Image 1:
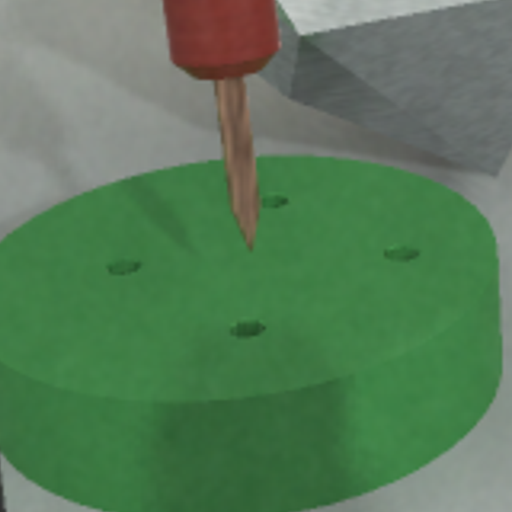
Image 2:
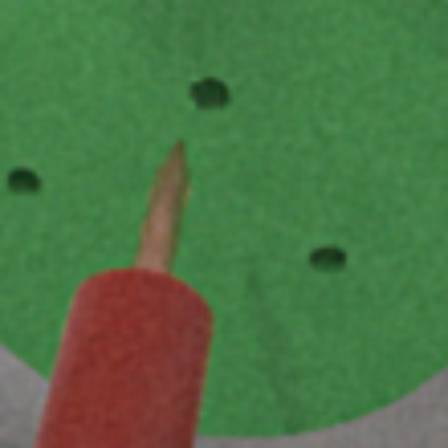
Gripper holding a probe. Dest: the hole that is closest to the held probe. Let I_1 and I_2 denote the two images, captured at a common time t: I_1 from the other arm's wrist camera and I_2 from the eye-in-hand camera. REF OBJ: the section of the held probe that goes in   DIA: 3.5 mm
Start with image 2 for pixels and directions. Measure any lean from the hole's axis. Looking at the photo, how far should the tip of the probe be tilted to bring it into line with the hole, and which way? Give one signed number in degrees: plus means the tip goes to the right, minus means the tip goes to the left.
2°
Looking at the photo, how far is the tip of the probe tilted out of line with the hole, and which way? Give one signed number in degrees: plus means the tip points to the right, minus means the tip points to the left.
-2°
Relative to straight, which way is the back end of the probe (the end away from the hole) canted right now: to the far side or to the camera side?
Far side
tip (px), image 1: (251, 250)
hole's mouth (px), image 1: (247, 327)
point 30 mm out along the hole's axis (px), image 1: (218, 84)
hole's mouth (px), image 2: (208, 95)
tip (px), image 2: (180, 141)
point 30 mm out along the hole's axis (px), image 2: (162, 277)
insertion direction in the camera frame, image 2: [0.13, -0.43, 0.90]
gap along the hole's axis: 10.2 mm
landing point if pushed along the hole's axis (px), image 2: (195, 87)
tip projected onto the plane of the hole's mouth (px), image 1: (260, 329)
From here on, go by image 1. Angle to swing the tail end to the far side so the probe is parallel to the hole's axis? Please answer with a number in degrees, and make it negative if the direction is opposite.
-8
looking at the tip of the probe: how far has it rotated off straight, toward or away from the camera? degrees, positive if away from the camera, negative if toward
-8°
